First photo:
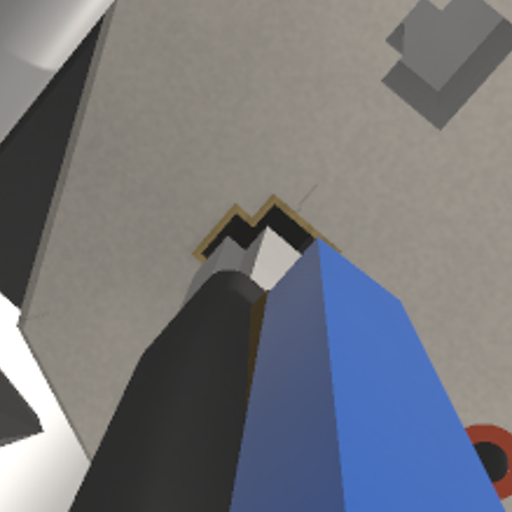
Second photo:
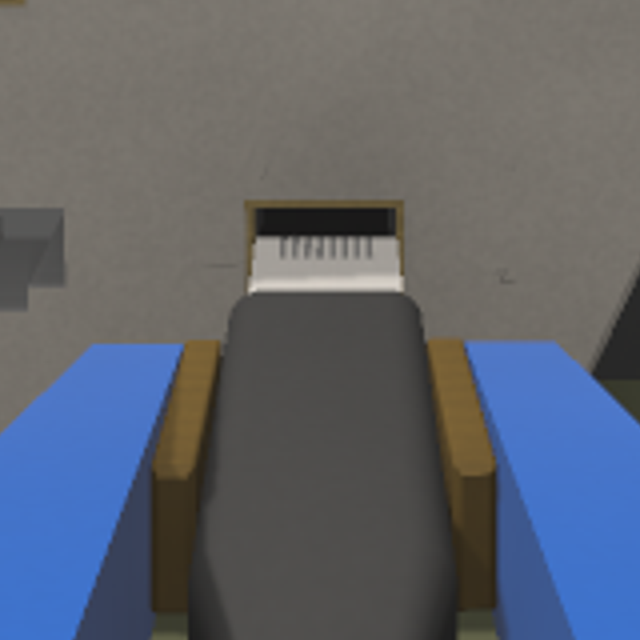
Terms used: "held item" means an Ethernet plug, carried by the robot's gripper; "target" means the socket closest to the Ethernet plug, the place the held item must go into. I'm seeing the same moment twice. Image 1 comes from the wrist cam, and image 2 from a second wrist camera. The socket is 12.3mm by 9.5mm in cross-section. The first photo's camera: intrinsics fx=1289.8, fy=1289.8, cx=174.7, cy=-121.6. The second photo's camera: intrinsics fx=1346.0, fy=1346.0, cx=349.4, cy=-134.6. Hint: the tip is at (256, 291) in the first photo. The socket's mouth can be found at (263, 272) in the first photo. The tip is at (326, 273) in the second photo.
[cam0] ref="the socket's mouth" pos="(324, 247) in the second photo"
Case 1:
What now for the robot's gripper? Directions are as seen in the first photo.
It's lined up and straight, so push it straight in.
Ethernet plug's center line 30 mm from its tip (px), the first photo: (205, 456)
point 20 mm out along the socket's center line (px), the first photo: (235, 364)
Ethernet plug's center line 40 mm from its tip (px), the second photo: (323, 613)
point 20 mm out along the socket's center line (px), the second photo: (324, 368)
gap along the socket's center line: 4.7 mm
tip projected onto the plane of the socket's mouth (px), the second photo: (326, 248)
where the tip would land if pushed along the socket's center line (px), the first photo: (262, 272)

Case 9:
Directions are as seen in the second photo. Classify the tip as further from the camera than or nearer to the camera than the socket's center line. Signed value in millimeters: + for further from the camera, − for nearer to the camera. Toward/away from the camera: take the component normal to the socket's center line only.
+0.1
